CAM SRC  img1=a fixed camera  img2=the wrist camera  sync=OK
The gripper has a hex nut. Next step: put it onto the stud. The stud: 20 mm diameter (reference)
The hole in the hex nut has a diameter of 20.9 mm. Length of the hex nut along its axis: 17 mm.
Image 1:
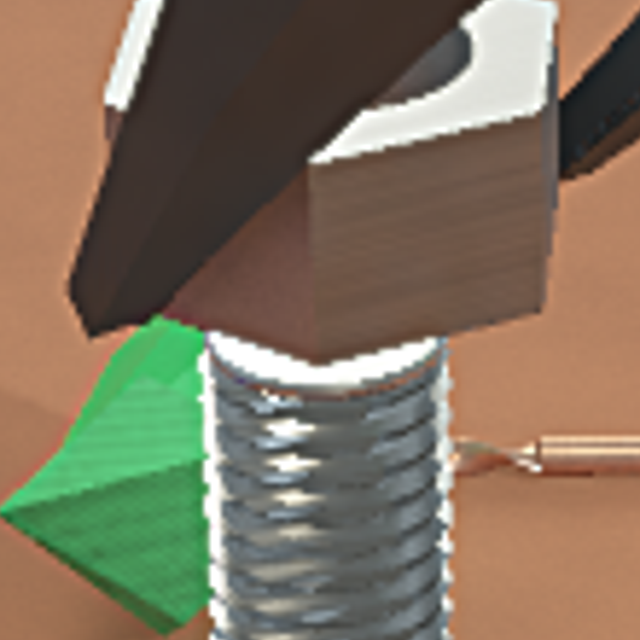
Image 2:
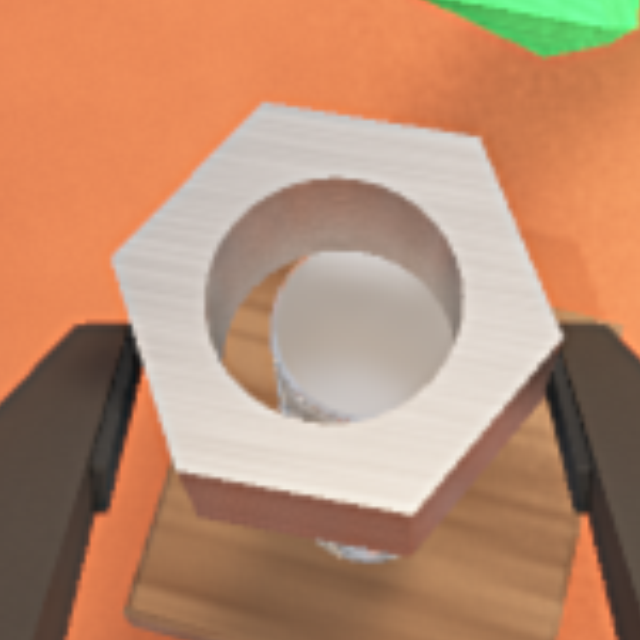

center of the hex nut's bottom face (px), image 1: (343, 251)
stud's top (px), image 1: (324, 326)
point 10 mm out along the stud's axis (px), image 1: (322, 214)
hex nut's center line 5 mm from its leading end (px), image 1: (341, 194)
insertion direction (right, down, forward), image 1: [-0.03, 0.87, 0.50]
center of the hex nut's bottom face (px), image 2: (339, 360)
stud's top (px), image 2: (369, 324)
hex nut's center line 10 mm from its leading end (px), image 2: (336, 324)
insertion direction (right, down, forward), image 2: [0.01, 0.41, 0.91]
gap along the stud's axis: 10.5 mm
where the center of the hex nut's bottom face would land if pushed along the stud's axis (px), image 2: (341, 392)
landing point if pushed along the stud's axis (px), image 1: (345, 370)

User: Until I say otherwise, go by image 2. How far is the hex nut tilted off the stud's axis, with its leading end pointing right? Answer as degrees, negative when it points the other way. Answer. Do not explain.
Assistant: +1

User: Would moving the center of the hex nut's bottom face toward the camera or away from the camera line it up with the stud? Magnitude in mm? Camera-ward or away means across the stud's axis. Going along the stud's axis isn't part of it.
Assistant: 6.7 mm away

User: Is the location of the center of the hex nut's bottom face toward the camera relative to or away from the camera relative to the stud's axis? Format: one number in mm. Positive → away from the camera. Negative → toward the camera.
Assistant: -6.7
